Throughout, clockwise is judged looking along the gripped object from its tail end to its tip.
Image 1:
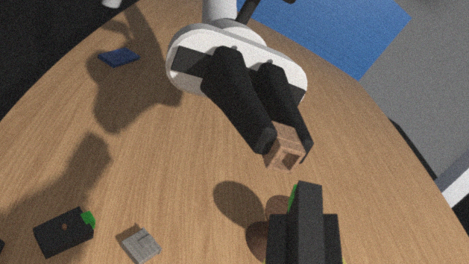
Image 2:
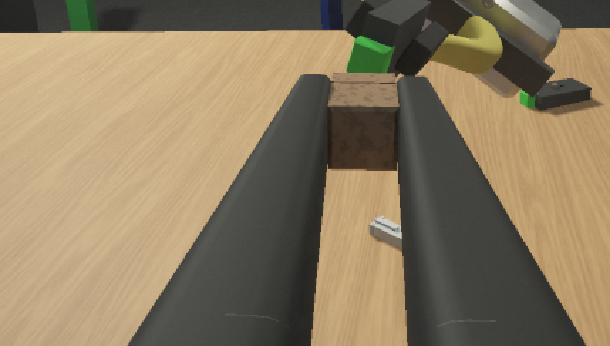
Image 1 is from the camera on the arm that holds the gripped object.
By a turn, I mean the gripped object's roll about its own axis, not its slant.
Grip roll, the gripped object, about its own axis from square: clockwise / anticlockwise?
clockwise
